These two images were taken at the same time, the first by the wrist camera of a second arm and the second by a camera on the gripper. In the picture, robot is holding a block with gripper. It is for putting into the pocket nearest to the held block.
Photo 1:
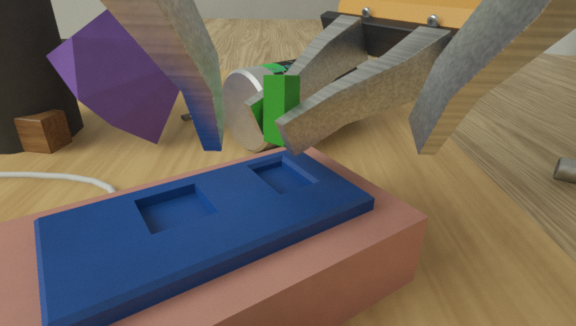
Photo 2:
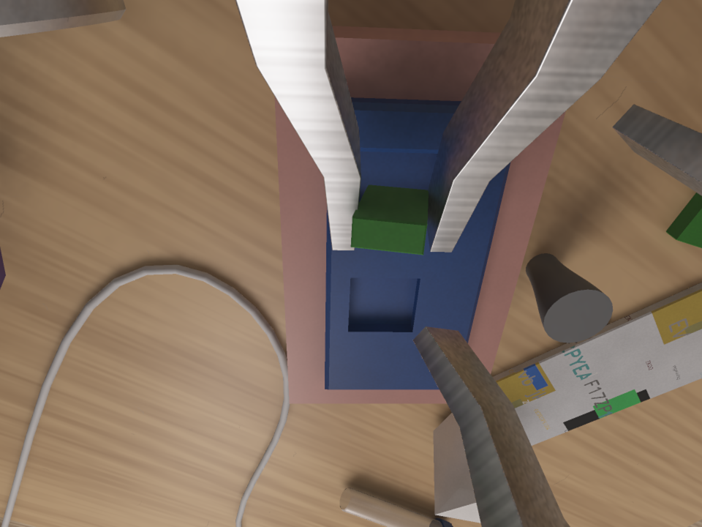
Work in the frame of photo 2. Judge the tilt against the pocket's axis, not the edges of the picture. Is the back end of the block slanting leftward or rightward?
It slants leftward.
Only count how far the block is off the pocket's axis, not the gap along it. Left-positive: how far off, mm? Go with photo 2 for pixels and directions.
0.9 mm
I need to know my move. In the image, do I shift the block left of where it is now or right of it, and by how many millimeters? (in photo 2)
Right of it, 0.9 mm
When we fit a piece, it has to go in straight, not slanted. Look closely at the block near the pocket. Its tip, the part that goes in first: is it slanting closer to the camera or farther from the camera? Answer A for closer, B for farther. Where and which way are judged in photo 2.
B
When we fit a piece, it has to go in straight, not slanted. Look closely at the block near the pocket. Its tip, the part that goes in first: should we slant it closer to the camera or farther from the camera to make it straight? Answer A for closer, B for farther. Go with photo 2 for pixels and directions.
A
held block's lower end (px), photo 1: (280, 143)
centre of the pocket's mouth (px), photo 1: (281, 173)
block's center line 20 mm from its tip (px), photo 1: (281, 88)
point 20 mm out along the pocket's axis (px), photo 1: (282, 124)
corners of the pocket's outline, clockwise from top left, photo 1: (251, 166), (281, 157), (314, 180), (281, 191)
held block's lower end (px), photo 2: (397, 200)
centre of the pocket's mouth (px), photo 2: (395, 180)
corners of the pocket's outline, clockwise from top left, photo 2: (354, 153), (440, 155), (433, 206), (351, 204)
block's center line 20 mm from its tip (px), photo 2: (390, 227)
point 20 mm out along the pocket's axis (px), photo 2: (405, 214)
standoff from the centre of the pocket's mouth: 0.0121 m
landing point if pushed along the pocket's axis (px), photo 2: (391, 180)
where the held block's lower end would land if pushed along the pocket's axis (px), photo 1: (280, 172)
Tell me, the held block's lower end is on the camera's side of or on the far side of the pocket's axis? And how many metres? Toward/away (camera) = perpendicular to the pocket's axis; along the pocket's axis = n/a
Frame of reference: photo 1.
far side, 0.0008 m
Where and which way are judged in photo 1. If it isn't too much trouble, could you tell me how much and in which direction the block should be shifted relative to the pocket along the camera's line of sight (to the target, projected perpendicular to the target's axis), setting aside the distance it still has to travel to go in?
0.8 mm toward the camera
